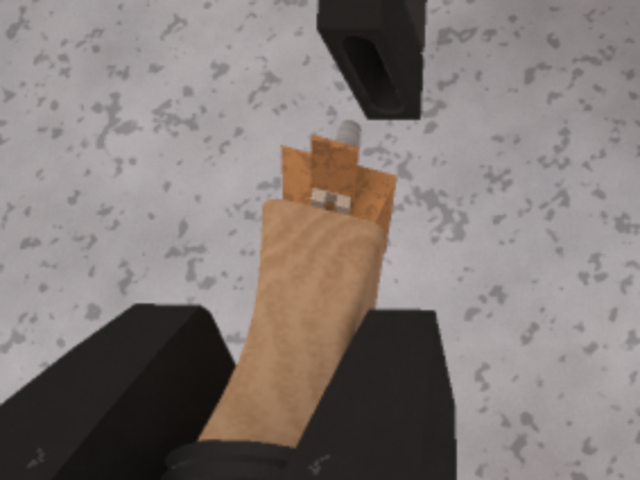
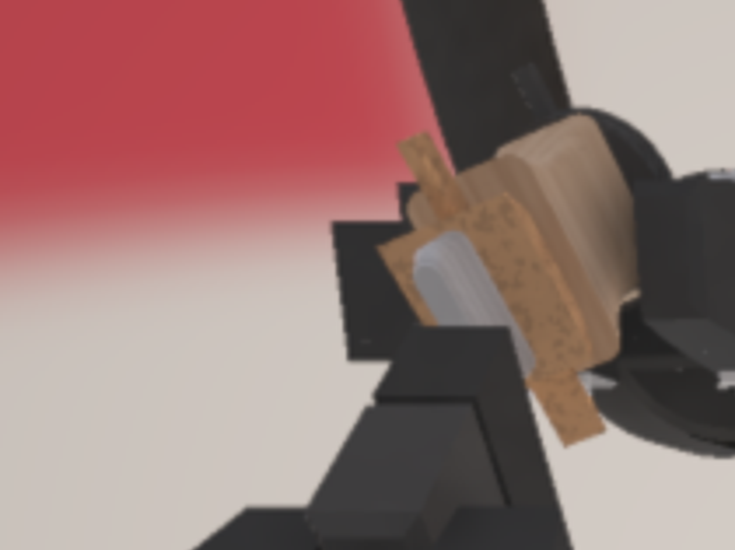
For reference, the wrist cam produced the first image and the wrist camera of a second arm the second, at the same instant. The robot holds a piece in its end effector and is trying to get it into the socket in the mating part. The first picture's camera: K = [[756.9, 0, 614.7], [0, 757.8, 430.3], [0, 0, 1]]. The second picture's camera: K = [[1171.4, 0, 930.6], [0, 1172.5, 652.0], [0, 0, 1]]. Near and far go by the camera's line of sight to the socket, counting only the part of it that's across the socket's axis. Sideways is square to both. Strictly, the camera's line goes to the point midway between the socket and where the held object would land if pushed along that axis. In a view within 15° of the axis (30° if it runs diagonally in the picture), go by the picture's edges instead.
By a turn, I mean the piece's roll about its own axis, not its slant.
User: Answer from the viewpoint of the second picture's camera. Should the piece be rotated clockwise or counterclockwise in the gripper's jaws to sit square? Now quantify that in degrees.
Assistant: 20° clockwise
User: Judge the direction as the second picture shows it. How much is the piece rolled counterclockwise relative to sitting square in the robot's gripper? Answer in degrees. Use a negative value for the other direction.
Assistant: 20
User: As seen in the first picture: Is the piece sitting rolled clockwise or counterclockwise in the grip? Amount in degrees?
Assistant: 20° clockwise
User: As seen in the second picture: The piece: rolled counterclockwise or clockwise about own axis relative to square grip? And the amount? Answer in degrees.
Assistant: 20° counterclockwise
